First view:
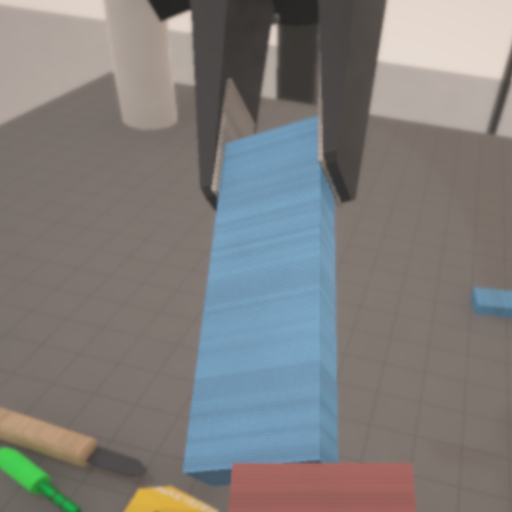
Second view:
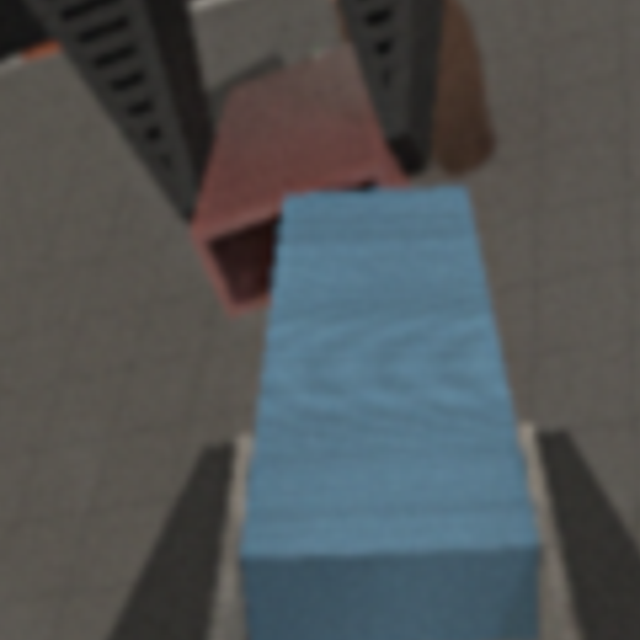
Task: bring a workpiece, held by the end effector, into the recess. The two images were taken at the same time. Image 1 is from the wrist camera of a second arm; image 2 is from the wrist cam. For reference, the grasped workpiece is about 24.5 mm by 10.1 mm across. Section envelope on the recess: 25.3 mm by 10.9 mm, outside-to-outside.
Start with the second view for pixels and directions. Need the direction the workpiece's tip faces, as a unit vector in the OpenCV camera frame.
[-0.01, -0.41, 0.91]
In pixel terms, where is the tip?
(376, 224)
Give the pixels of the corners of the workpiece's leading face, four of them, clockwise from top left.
(285, 193), (465, 186), (466, 254), (289, 261)
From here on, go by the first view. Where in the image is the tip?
(261, 474)
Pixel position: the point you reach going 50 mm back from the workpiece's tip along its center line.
(274, 245)
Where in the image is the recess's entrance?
(322, 474)
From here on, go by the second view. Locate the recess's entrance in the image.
(303, 243)
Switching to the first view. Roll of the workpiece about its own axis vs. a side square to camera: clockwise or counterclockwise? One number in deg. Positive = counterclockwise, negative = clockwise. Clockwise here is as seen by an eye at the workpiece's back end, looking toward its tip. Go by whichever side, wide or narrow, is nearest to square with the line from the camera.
-25.7
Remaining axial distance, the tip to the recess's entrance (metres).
0.0002 m
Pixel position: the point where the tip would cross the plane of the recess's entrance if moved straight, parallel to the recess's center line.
(261, 475)
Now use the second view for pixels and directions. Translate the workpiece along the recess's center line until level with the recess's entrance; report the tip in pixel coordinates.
(376, 223)
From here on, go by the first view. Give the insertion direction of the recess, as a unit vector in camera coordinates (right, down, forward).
[0.00, 0.88, -0.47]
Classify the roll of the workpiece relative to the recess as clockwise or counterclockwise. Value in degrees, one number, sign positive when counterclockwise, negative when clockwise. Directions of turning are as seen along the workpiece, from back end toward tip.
-18.7
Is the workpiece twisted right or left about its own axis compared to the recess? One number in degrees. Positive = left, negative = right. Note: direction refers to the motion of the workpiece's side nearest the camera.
18.7
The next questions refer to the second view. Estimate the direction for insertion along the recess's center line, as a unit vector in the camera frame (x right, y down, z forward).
[-0.01, -0.41, 0.91]
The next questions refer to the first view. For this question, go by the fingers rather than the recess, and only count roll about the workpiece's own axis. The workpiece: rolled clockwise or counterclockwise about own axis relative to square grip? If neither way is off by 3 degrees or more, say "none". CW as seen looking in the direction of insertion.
none
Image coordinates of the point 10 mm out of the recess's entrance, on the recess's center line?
(322, 418)
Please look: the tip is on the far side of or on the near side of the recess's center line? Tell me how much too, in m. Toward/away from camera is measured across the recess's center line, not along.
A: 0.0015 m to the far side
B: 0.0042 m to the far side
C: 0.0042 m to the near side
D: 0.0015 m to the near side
A
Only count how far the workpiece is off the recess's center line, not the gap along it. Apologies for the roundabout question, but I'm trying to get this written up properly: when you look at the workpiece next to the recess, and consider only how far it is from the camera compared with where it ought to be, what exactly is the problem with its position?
It's too far from the camera
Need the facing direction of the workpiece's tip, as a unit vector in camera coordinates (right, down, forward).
[0.00, 0.88, -0.47]
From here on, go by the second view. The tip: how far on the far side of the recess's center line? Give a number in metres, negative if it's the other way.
-0.0032
